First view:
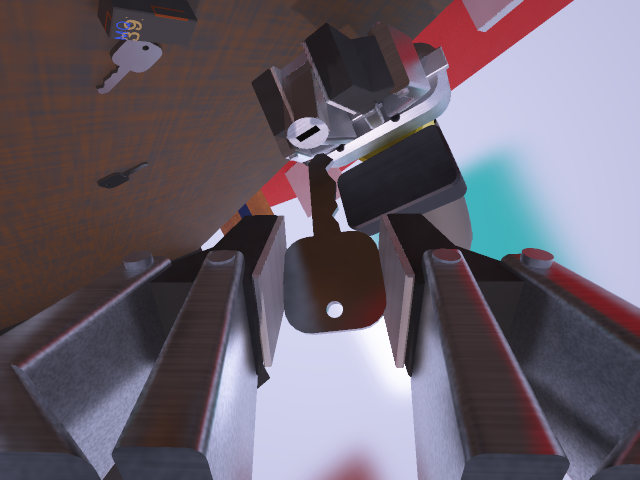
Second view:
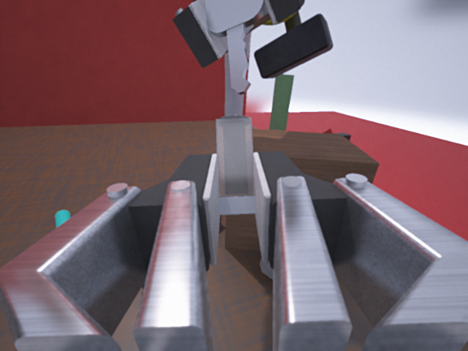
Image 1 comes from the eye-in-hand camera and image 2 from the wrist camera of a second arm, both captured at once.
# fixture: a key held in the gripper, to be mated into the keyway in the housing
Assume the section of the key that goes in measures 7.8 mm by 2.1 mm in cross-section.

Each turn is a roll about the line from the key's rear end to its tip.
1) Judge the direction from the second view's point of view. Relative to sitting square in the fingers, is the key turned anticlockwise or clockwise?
clockwise
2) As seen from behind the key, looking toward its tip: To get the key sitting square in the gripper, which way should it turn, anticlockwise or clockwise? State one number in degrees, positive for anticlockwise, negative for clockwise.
-8
